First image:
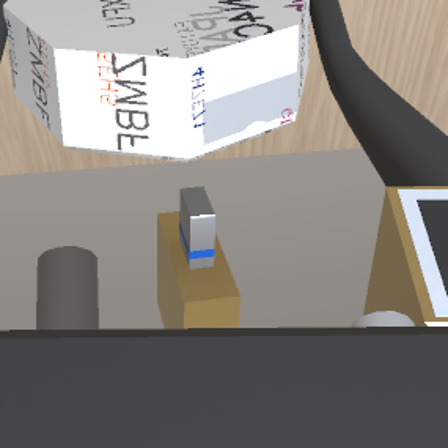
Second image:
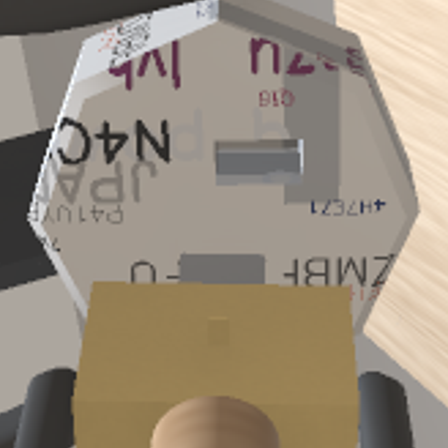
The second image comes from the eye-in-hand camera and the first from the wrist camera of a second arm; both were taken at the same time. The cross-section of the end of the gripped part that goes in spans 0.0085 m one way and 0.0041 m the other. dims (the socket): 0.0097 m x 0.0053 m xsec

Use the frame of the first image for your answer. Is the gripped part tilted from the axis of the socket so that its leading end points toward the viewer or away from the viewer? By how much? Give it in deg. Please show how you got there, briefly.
Leading end at [197, 201]
20 mm back along its center line: [194, 297]
If it were straight, that would be at [200, 296]
The difference has a component of 1.2 px toward the viewer
At about 3.93 px/mm, that's 1.2 / 3.93 = 0.3 mm
Its tail end leans asin(0.3 / 20) = 1° that way, so its leading end points away from the viewer
Answer: Away, 1°
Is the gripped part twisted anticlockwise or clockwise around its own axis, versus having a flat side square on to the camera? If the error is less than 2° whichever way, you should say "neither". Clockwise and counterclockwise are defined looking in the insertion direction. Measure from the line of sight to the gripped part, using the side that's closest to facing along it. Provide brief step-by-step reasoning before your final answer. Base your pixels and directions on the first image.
Across its leading end, its midline runs from [185, 202] to [209, 199]
Square to the camera, that would run from [185, 200] to [209, 201]
So it's rolled about 13° clockwise
Answer: Clockwise
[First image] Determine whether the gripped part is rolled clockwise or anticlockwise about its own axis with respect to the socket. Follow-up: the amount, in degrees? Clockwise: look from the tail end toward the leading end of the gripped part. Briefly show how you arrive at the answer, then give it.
Across its leading end, its midline runs from [185, 202] to [209, 199]
Matched to the socket, that would run from [185, 202] to [209, 200]
So it's rolled about 2° clockwise
Answer: Clockwise, 2°
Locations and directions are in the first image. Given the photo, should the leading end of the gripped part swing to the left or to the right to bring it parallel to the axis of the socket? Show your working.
Leading end at [197, 201]
20 mm back along its center line: [194, 297]
If it were straight, that would be at [200, 296]
The difference has a component of 5.1 px to the left
At about 5.74 px/mm, that's 5.1 / 5.74 = 0.9 mm
Its tail end leans asin(0.9 / 20) = 3° that way, so its leading end points to the right
Answer: Left
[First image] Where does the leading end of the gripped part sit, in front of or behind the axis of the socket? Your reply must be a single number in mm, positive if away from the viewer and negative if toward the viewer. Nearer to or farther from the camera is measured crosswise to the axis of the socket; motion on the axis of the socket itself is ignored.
-4.1
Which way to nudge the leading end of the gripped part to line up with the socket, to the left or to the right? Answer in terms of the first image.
Right
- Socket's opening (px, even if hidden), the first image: [205, 71]
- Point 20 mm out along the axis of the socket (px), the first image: [207, 178]
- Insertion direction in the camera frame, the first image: [-0.04, -0.90, -0.44]
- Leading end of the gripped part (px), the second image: [222, 271]
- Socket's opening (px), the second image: [258, 162]
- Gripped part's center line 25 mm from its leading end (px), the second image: [217, 412]
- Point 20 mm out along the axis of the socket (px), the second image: [259, 241]
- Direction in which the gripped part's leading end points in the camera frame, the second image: [0.00, -0.60, 0.80]
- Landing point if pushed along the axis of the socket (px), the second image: [225, 183]
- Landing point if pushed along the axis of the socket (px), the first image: [194, 84]
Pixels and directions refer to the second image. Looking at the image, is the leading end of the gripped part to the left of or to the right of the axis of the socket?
Left
